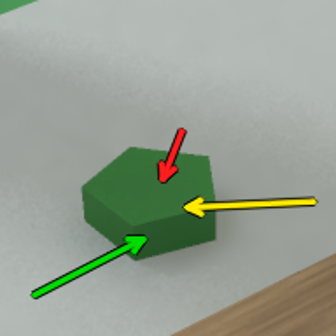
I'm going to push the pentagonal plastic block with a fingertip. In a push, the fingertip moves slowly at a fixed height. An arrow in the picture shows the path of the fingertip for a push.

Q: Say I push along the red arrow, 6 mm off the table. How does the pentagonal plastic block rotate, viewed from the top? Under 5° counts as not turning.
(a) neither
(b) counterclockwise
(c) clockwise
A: a
